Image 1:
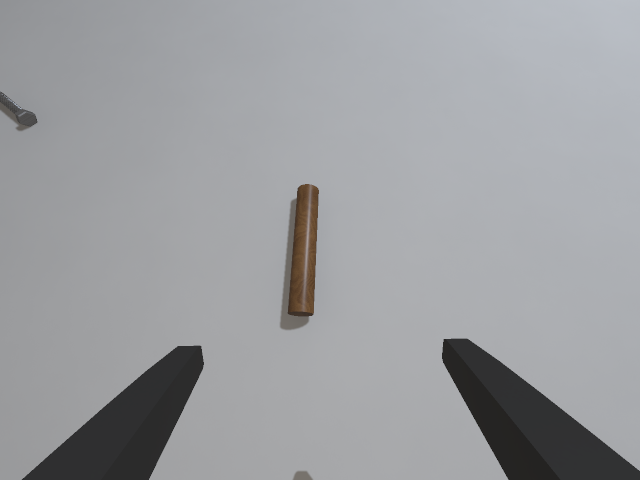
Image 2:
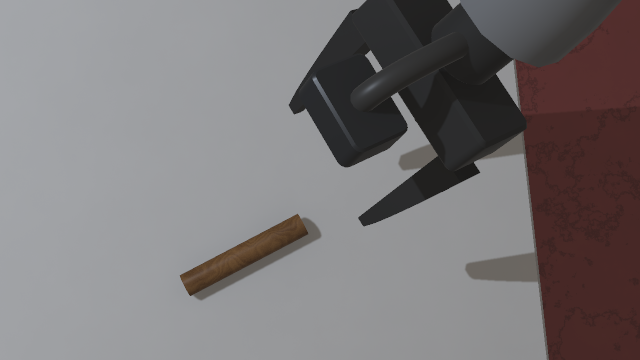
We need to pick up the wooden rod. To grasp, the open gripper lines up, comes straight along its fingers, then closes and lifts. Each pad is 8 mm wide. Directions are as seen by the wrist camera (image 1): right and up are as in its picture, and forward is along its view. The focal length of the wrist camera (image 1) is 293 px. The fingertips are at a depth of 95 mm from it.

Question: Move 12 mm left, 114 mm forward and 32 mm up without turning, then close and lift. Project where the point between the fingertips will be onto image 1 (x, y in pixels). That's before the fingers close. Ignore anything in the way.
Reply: (304, 246)

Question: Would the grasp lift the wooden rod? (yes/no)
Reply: yes

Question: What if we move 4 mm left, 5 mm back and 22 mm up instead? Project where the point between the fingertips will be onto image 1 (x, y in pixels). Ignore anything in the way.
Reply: (310, 285)

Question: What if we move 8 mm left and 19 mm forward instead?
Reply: (300, 333)

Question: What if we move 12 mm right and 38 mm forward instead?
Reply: (348, 319)

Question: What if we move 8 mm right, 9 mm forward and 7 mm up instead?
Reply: (344, 321)
